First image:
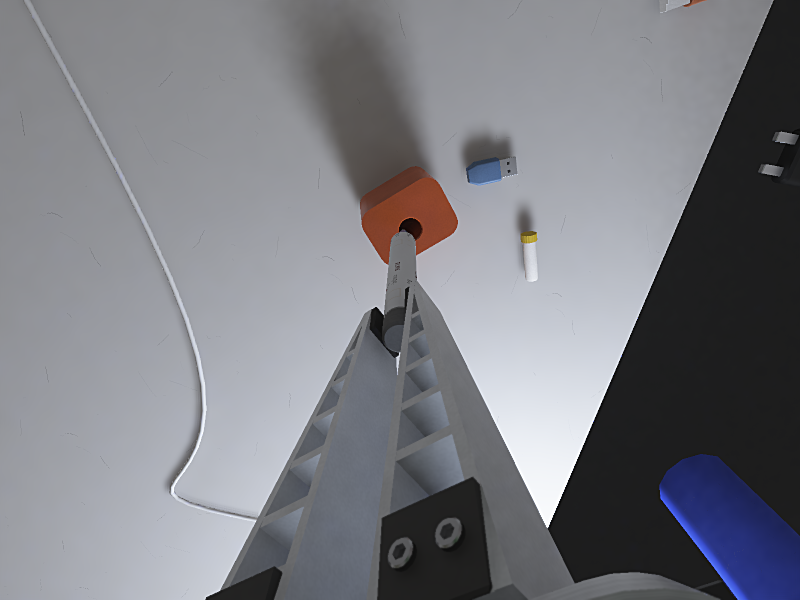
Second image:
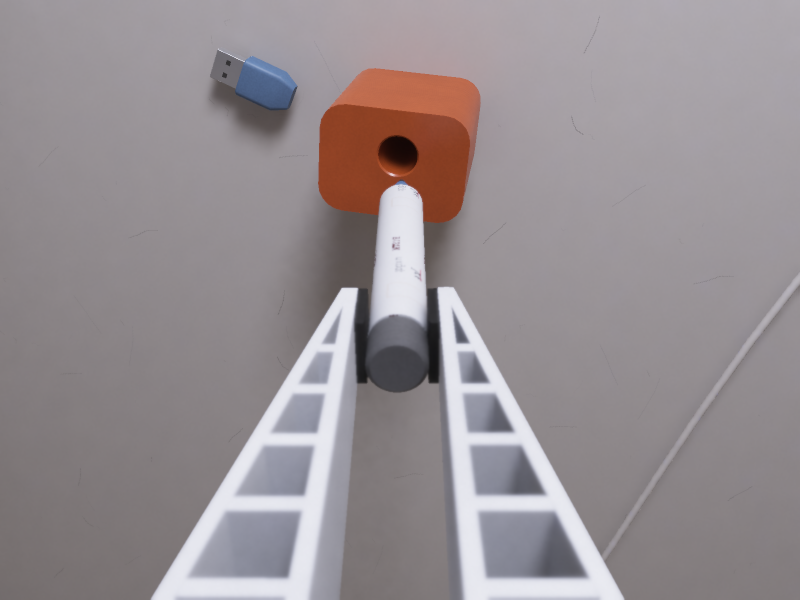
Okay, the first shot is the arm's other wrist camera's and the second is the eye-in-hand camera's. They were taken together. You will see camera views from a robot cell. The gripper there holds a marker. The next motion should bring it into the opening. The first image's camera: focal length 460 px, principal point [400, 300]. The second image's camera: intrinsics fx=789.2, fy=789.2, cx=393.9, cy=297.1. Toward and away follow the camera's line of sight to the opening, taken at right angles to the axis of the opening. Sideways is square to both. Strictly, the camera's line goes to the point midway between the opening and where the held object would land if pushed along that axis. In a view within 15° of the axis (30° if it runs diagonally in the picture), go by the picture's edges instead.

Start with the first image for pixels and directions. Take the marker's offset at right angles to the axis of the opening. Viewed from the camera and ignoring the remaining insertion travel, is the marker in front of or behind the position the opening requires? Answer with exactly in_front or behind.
in_front

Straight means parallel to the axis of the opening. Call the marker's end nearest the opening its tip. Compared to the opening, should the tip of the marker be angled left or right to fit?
Left.

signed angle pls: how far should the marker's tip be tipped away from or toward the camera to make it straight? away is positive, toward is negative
+2°

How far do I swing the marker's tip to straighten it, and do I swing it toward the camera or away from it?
2°, away from the camera
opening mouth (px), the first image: [410, 229]
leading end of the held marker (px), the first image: [403, 230]
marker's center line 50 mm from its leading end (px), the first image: [402, 265]
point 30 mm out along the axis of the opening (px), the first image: [417, 243]
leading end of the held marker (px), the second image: [401, 181]
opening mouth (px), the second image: [397, 156]
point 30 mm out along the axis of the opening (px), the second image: [382, 187]
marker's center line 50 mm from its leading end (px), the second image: [400, 242]
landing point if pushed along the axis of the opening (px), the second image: [406, 170]
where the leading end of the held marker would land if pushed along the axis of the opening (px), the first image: [401, 225]
